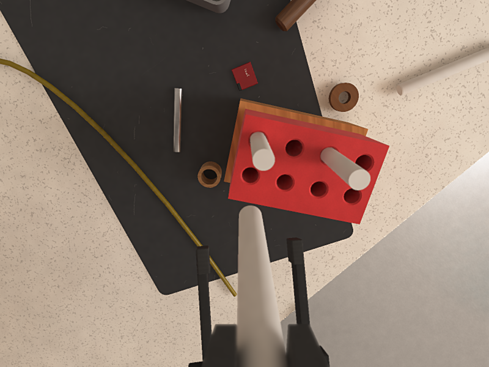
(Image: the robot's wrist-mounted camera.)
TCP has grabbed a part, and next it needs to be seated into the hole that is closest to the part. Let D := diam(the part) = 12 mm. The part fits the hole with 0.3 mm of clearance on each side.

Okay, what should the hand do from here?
Move the part 1.7 mm right. Then push it straight in.
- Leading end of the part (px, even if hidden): [250, 215]
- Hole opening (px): [250, 175]
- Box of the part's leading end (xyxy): [240, 205, 260, 224]
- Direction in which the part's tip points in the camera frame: [-0.01, -0.30, 0.95]
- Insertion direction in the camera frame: [0.00, -0.32, 0.95]
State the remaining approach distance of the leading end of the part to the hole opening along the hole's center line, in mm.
Can't tell exactly at this size: probably 51 to 74 mm. A closer look would settle it.
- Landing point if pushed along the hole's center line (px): [248, 176]
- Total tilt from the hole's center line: 1°
